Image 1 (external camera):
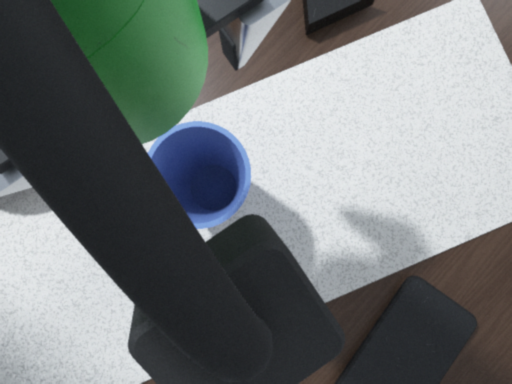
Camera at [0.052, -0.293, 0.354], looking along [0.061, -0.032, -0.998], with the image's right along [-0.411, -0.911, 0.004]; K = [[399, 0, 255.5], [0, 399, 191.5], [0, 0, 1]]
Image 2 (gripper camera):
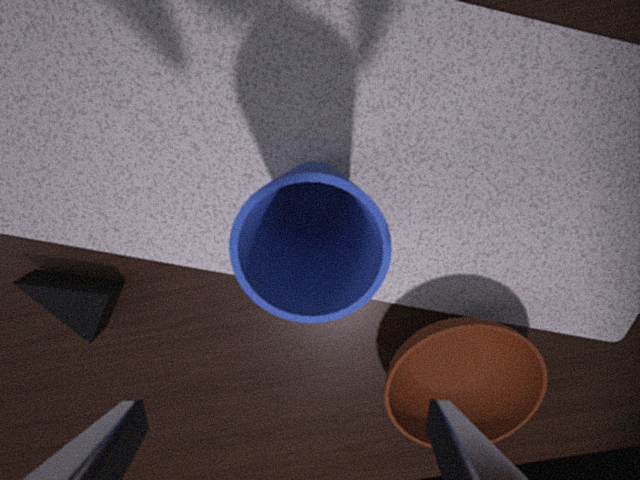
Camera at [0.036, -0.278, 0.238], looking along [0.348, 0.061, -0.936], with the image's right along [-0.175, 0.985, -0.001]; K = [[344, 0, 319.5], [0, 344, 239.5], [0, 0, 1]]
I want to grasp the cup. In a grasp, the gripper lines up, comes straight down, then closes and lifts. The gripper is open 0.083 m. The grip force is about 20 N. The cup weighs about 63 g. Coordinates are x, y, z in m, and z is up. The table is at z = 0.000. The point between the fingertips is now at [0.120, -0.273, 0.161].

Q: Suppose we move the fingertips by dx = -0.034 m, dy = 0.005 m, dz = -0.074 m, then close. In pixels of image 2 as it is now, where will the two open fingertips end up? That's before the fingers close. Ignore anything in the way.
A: [233, 228] and [412, 228]

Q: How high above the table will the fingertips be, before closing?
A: 0.087 m

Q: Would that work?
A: Yes.

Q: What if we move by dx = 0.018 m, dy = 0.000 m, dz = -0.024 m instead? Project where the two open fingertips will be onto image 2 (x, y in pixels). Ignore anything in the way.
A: [178, 396] and [395, 396]

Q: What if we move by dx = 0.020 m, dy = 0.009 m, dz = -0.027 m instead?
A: [202, 397] and [415, 396]
